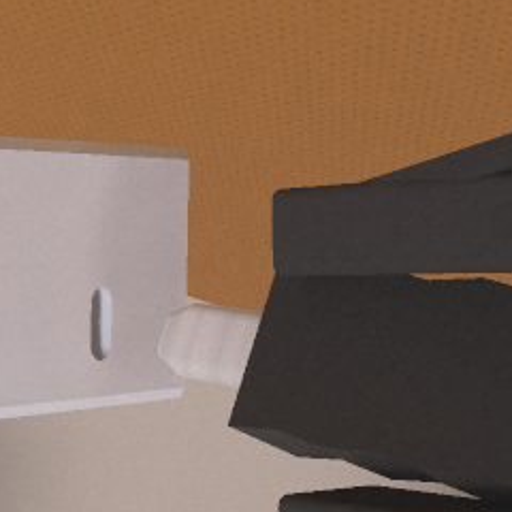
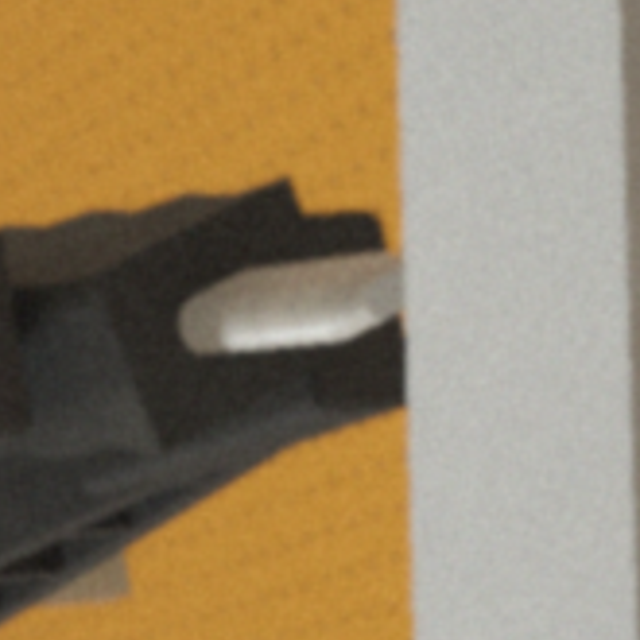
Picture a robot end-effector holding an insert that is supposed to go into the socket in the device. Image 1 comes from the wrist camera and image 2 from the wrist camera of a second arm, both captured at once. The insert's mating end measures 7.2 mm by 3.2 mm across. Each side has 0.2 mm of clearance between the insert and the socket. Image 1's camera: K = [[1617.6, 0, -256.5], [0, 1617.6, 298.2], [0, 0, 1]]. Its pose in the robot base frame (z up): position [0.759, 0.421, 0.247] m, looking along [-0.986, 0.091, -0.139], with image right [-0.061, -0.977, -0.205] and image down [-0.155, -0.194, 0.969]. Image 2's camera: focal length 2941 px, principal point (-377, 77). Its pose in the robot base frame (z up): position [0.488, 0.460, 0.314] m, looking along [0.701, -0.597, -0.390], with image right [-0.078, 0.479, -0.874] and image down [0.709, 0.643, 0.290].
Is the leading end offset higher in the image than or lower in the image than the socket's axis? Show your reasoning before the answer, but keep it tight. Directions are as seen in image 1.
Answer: Leading end at (168, 335), socket at (101, 323)
Gap along the axis ≈ 9.7 mm
Pushed straight in, it lands at (85, 330)
Its miss has a component of 7.4 px down in the image
Scale that way ≈ 9.89 px/mm
Offset = 7.4 / 9.89 = 0.7 mm
Answer: lower
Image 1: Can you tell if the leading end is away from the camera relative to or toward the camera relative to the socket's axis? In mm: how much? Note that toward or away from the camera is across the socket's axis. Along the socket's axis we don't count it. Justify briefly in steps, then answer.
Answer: Image 1: leading end at (168, 335), socket at (101, 323)
Image 2: leading end at (395, 291), socket at (527, 248)
Let g be the gap along the axis, d the offset away from image 1's camera, and s the offset downward in image 1
s ≈ 0.7 mm
In image 1 it looks 6.4 mm out along the axis: 0.82 g + 0.58 d = 6.4
In image 2 it looks 2.6 mm across the axis (down is positive): -0.99 d + 0.16 s = 2.6
Solving: g = 9.6 mm, d = -2.5 mm
Answer: 2.5 mm toward
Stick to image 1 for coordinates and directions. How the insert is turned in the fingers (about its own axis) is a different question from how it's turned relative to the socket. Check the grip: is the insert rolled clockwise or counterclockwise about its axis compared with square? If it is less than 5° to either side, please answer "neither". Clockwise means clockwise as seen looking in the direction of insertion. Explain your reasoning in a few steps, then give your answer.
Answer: Across its leading end, its midline runs from (161, 358) to (176, 312)
Square in the fingers, that would run from (167, 359) to (170, 311)
So it's rolled about 20° clockwise
Answer: clockwise
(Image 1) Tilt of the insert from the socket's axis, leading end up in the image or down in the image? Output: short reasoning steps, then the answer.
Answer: Leading end at (168, 335)
30 mm back along its center line: (458, 387)
If it were straight, that would be at (483, 355)
The difference has a component of 32.8 px down in the image
At about 12.24 px/mm, that's 32.8 / 12.24 = 2.7 mm
Its rear end leans asin(2.7 / 30) = 5° that way, so its leading end points up in the image
Answer: up
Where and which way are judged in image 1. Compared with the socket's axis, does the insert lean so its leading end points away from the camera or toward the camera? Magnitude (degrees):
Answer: 7° away
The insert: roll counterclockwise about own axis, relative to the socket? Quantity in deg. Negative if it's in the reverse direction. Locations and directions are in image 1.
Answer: -19
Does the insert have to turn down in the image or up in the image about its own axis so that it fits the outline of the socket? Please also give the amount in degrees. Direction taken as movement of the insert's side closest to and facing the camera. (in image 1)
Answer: 19° down
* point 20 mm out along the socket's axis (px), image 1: (281, 334)
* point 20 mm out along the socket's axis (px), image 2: (284, 235)
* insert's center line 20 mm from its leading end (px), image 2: (158, 319)
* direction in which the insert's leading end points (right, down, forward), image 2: [0.47, -0.15, -0.87]
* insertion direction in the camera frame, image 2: [0.41, -0.02, -0.91]
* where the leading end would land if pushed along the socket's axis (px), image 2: (520, 301)
